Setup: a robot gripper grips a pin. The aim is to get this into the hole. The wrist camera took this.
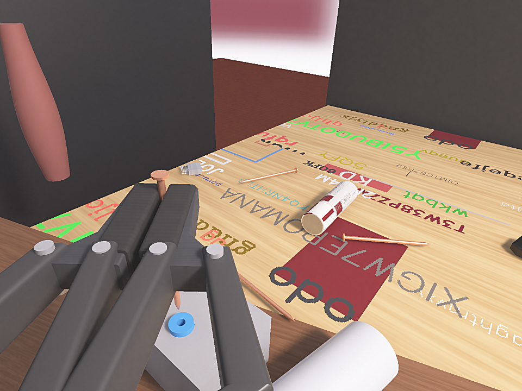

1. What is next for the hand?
It's lined up and straight, so push it straight in.
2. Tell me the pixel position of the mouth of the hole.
(181, 322)
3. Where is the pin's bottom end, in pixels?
(178, 309)
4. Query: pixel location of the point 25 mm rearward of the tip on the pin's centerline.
(172, 268)
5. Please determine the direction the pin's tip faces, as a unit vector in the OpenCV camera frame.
[-0.03, 0.86, 0.51]
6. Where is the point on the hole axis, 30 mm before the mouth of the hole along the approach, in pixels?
(174, 275)
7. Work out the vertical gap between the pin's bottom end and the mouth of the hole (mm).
9.4
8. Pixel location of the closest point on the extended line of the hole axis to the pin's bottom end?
(179, 308)
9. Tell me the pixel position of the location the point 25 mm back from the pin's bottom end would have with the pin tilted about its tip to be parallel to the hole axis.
(172, 268)
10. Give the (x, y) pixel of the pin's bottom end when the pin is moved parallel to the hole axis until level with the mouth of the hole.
(180, 323)
